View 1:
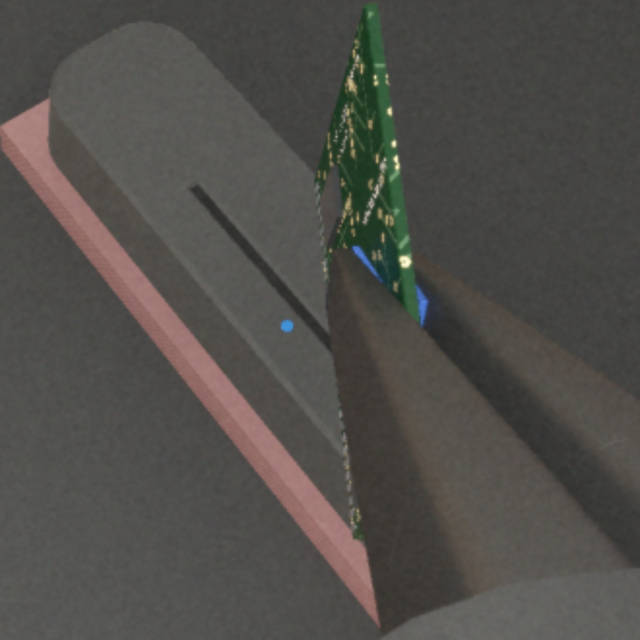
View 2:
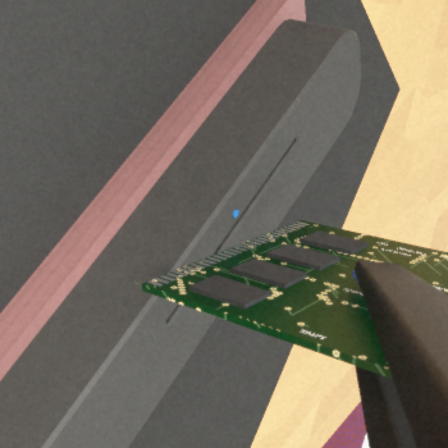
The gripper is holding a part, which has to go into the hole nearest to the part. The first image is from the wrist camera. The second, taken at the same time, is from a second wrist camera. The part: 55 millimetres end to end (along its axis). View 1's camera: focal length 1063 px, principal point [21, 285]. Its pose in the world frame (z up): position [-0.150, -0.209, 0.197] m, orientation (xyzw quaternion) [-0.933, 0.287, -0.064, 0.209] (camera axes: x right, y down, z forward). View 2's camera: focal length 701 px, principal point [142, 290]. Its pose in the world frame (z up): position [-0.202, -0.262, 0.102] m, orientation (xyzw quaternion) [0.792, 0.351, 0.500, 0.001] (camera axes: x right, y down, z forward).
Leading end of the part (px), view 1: [337, 349]
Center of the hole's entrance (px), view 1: [306, 313]
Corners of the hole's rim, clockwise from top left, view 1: [193, 190], [201, 185], [433, 451], [424, 458]
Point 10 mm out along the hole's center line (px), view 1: [321, 289]
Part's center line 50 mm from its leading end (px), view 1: [393, 242]
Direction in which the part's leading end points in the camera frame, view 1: [0.14, 0.32, 0.94]
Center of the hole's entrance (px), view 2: [237, 224]
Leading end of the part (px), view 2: [230, 250]
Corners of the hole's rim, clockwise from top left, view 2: [296, 138], [297, 143], [171, 321], [169, 317]
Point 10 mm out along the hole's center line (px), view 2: [273, 237]
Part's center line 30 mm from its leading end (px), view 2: [345, 282]
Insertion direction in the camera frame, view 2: [-0.79, -0.35, 0.50]
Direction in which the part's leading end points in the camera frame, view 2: [-0.73, -0.26, 0.63]
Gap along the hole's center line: 3.5 mm
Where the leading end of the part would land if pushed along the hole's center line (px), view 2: [218, 246]
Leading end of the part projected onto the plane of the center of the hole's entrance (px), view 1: [331, 357]
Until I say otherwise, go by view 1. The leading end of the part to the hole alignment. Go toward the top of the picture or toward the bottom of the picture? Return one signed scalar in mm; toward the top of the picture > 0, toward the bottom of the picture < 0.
8.2
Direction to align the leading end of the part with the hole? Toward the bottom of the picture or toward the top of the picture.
Up
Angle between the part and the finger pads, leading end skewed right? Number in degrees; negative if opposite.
8
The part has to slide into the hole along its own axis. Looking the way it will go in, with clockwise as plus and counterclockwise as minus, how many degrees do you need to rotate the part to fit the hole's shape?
-34°
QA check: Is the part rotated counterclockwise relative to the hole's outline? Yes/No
No
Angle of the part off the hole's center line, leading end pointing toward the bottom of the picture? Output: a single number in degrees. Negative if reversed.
-6
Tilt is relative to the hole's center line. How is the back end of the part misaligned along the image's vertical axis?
Tilted down
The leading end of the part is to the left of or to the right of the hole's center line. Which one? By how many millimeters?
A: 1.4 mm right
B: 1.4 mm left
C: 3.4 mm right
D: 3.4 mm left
C
